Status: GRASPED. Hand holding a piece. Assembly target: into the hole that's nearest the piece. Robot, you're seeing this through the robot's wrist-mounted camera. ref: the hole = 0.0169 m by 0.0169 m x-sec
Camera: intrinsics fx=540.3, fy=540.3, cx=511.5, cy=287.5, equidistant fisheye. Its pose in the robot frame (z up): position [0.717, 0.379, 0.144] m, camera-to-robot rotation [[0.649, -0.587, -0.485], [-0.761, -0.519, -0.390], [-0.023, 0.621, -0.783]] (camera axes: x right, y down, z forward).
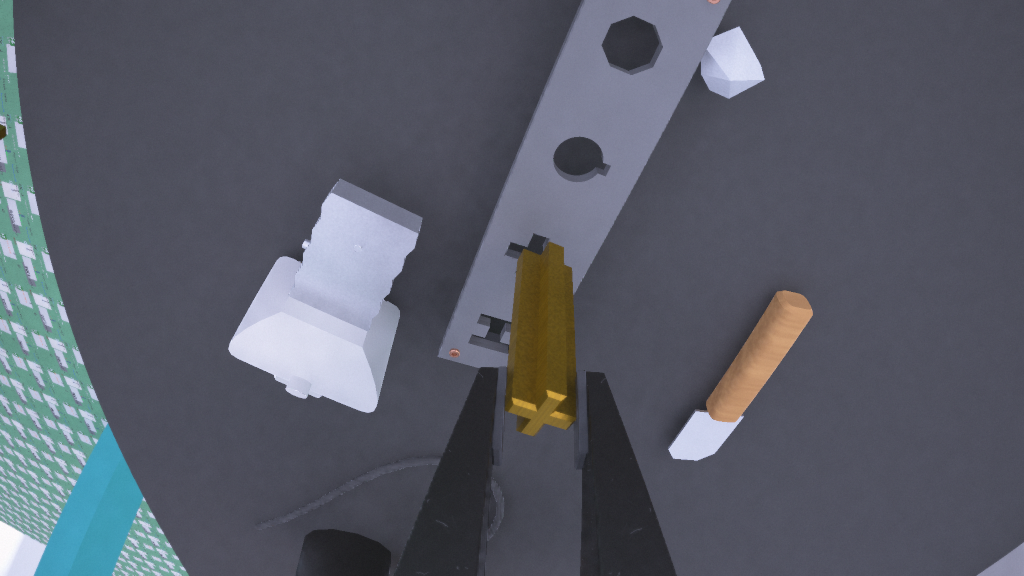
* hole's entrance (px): (532, 256)
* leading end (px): (544, 262)
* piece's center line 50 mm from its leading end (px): (541, 382)
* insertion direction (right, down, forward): [0.02, -0.62, 0.78]
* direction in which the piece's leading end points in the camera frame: [0.06, -0.61, 0.79]
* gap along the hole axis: 9.3 mm
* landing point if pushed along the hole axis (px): (544, 245)

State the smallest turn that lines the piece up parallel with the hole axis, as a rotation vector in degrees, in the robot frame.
[2, 1, 0]

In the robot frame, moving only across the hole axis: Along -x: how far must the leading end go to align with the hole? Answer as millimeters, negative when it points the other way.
+5.9

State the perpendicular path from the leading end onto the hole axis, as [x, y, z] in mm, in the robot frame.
[-5.9, 0.0, 0.0]

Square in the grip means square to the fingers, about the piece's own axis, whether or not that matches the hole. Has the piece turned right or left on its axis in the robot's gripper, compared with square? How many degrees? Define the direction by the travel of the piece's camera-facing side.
right, 22 degrees

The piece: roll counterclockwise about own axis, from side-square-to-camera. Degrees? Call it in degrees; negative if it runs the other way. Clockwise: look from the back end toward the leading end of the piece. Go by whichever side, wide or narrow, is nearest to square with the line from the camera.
-24

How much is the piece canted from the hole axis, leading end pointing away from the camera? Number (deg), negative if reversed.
+1

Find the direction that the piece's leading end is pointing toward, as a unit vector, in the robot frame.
[0.02, -0.04, -1.00]

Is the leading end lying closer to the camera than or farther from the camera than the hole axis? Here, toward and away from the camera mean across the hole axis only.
closer

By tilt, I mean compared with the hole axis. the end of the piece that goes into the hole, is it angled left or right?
right

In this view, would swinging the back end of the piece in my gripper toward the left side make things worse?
Yes
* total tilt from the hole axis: 2 degrees
